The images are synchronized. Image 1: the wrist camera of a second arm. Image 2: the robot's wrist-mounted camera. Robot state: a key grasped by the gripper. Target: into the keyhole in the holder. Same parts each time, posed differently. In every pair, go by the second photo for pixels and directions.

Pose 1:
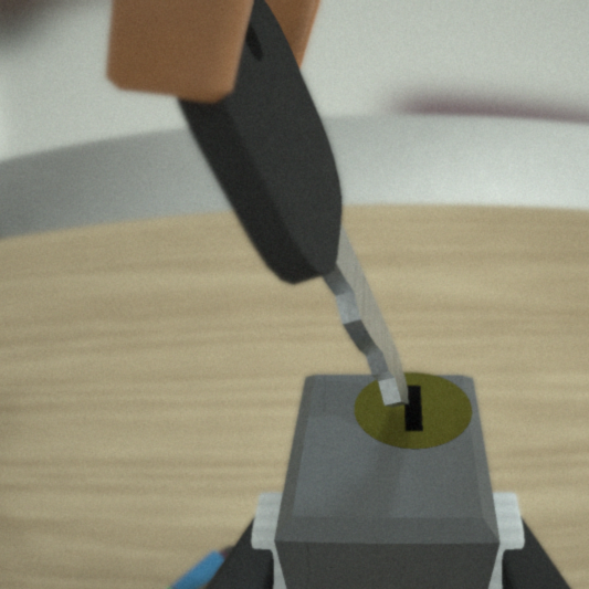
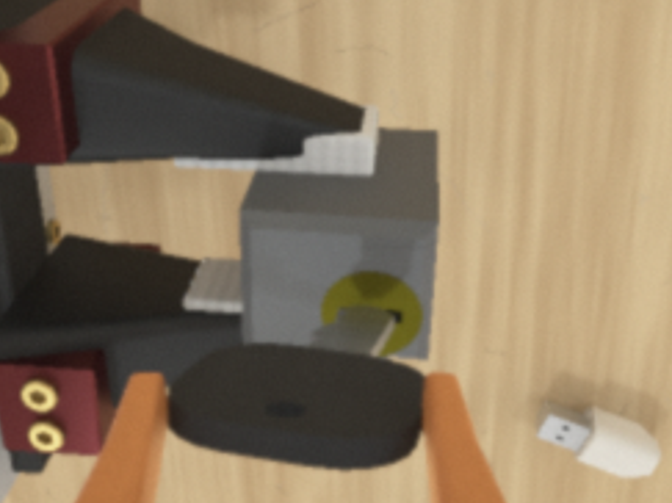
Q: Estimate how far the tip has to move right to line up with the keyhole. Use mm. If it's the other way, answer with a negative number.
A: +1

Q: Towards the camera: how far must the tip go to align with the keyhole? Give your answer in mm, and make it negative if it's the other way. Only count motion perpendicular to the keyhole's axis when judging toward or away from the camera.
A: -2

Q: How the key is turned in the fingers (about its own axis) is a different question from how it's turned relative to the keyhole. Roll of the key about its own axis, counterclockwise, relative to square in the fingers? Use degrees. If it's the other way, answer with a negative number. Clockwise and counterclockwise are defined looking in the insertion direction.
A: -4

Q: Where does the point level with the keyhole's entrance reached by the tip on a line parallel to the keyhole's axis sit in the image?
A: [368, 304]

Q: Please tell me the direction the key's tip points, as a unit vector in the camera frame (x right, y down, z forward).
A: [0.22, -0.12, 0.97]

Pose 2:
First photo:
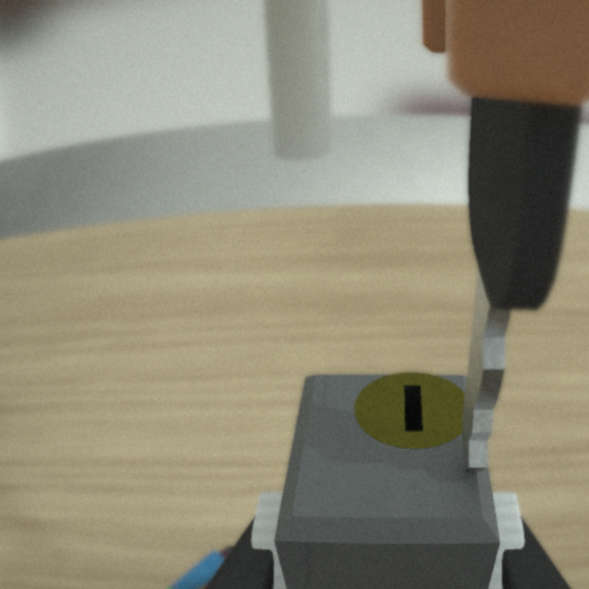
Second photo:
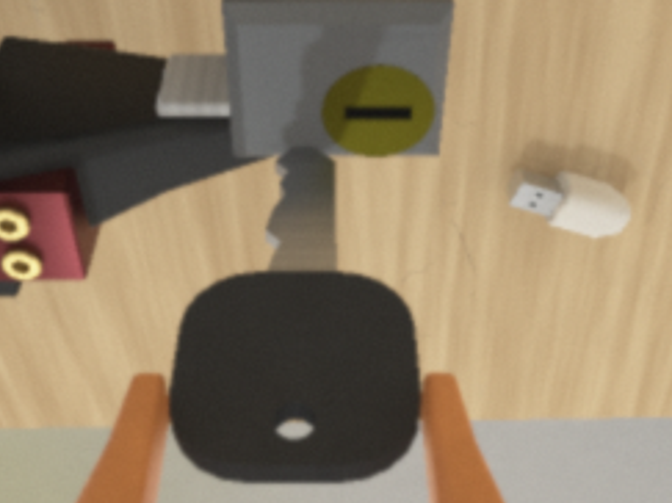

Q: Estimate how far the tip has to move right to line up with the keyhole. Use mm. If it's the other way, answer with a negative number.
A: +10

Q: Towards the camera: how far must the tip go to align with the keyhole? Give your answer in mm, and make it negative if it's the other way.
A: +6

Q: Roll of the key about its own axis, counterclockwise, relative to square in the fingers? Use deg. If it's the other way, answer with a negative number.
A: 0

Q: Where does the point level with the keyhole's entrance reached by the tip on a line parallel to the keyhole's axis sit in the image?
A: [302, 151]

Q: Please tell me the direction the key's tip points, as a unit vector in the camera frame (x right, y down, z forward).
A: [-0.01, -0.65, 0.76]

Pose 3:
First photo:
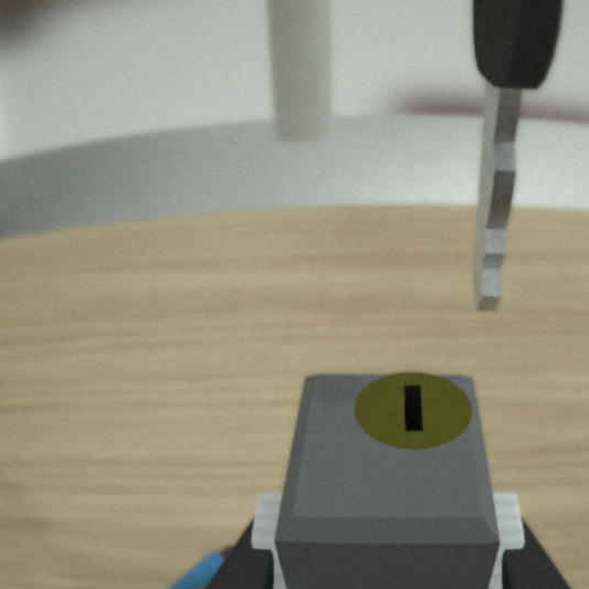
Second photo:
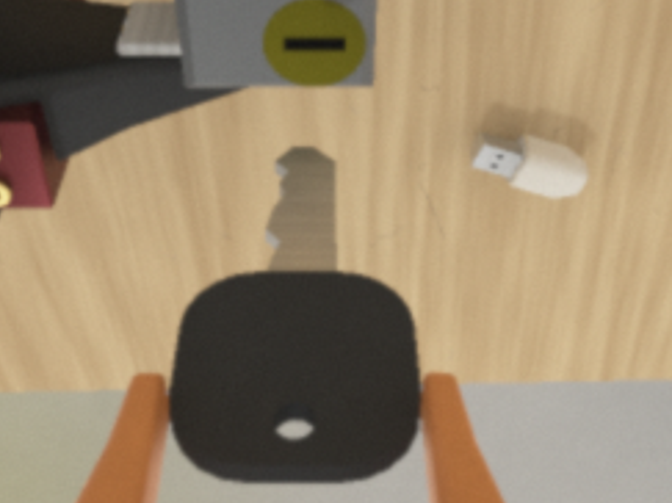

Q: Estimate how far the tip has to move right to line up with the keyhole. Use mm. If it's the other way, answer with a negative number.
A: +1

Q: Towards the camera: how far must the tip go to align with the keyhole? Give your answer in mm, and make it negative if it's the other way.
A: +7

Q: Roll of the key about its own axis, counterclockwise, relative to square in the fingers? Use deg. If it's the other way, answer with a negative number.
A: 0

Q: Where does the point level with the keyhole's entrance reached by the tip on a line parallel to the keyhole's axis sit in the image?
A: [304, 86]

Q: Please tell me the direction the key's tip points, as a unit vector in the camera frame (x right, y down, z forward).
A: [-0.01, -0.65, 0.76]

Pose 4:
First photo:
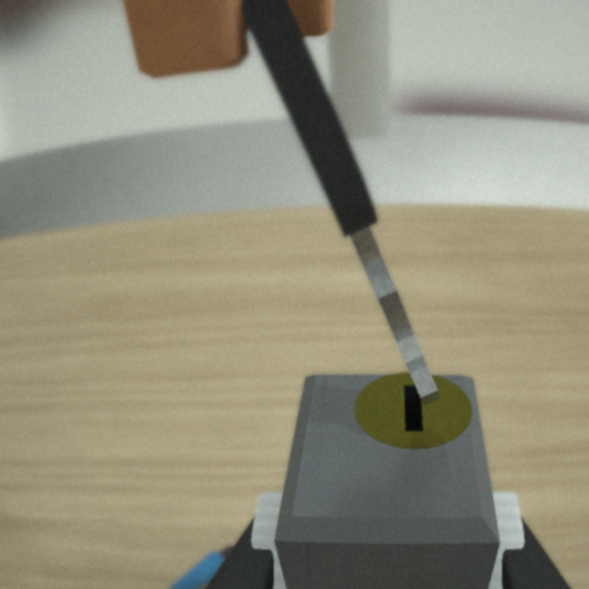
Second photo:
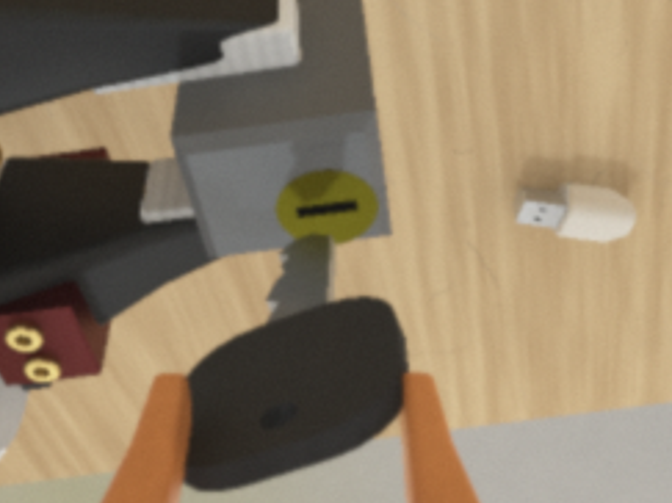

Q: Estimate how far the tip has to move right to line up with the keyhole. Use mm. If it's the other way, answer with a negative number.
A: +3

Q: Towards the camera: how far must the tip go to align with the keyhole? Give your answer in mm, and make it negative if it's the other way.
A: +2

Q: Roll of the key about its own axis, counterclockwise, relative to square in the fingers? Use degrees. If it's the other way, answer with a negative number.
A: +22

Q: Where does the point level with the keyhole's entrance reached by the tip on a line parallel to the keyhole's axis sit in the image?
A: [305, 220]

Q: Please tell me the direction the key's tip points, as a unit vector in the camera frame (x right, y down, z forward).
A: [0.02, -0.36, 0.93]

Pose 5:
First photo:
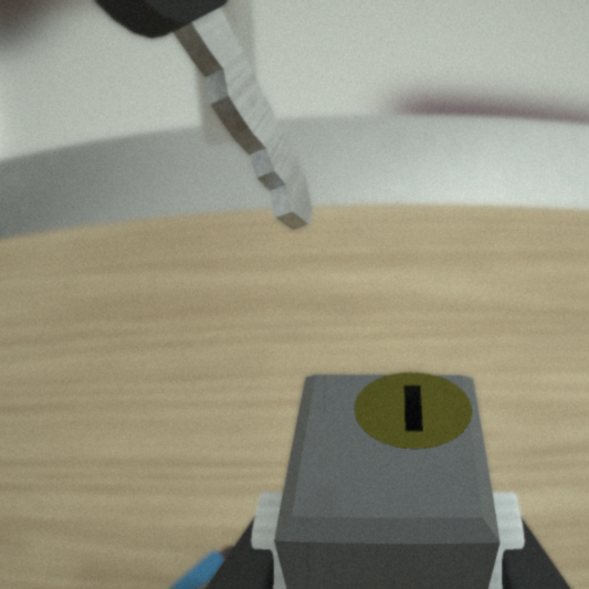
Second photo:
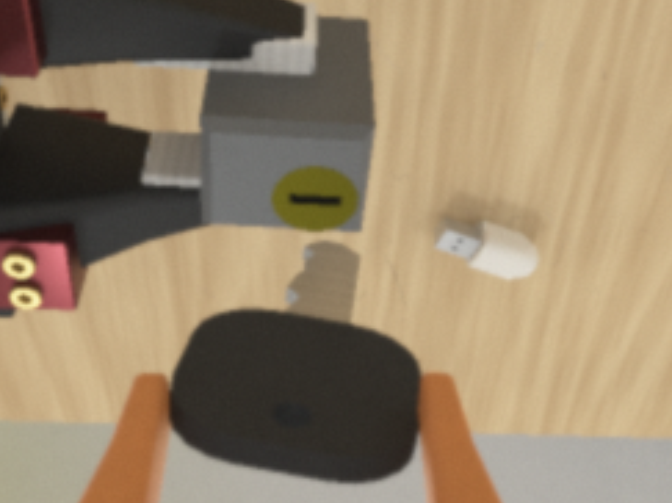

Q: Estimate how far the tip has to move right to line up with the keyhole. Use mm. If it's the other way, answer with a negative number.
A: -2

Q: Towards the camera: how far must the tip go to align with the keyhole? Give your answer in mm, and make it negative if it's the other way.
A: -12

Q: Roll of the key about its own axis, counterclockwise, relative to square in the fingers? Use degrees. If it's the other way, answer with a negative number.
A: -9

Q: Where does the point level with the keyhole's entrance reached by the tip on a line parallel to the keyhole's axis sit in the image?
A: [330, 144]

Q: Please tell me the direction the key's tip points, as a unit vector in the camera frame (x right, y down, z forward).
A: [0.09, -0.34, 0.94]
